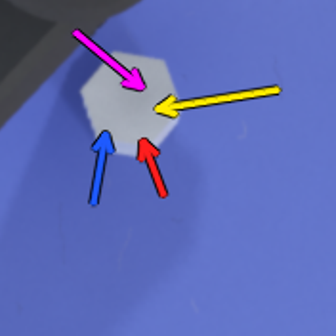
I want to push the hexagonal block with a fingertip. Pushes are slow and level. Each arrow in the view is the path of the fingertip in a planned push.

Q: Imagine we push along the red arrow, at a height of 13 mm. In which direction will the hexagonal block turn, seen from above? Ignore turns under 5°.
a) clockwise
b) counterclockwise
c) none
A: c
